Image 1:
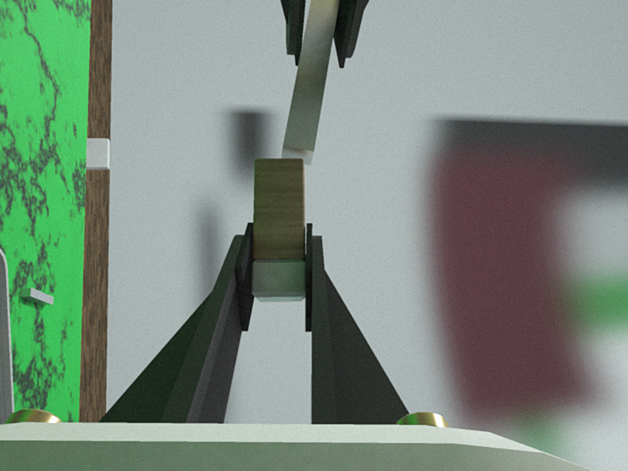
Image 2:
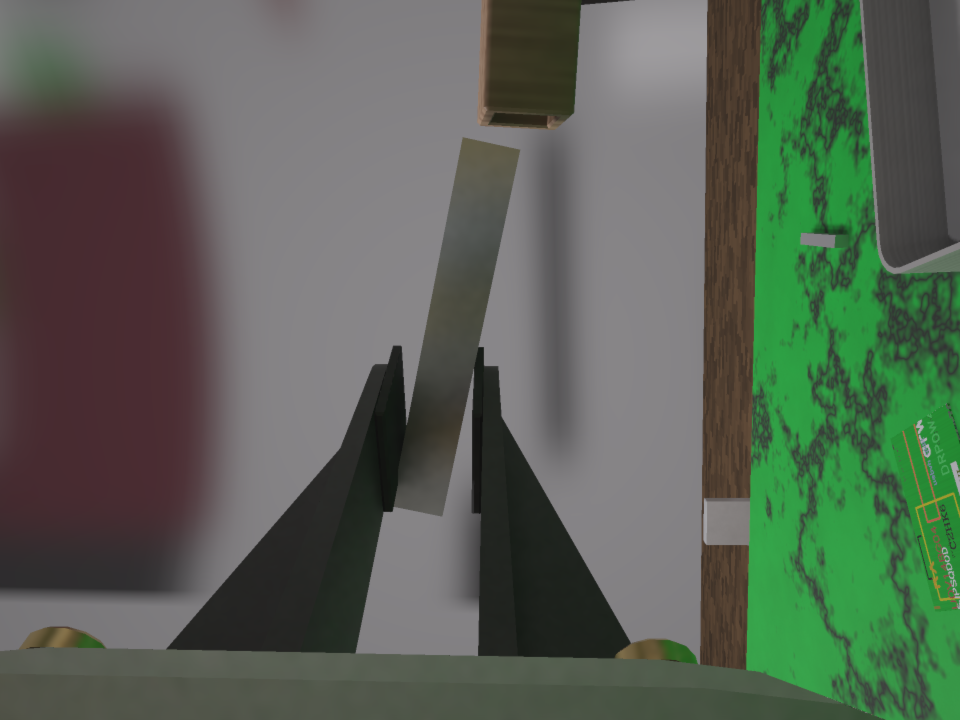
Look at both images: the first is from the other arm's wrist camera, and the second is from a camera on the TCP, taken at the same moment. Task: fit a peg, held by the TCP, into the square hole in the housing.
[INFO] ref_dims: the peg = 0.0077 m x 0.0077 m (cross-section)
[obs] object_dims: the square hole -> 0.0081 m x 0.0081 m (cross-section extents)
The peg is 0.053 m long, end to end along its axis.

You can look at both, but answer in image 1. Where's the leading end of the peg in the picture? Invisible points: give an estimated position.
(297, 155)

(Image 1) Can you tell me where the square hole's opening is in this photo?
(280, 168)

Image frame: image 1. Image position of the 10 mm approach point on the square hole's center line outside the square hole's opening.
(280, 131)

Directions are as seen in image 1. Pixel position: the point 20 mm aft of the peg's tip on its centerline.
(309, 88)

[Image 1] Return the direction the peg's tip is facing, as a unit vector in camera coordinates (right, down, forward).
[-0.15, 0.95, -0.29]

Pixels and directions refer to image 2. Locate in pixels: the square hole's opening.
(522, 120)

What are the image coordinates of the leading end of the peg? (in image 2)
(491, 147)

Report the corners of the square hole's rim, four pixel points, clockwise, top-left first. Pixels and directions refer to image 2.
(496, 113), (558, 116), (546, 127), (490, 124)

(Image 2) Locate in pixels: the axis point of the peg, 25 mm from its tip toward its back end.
(455, 324)

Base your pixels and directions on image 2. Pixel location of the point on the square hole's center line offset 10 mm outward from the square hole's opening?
(519, 196)

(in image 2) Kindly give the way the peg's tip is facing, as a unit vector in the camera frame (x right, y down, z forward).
[0.21, -0.96, -0.19]

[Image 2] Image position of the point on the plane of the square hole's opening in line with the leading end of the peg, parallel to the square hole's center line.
(492, 119)

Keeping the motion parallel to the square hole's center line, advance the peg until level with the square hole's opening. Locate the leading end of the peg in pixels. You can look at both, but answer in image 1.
(297, 169)

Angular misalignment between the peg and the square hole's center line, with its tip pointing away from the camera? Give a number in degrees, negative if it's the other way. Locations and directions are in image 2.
0

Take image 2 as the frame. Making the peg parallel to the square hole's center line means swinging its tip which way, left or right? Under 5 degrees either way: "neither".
Left

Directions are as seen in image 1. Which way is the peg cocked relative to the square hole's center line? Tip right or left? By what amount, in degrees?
10 degrees left
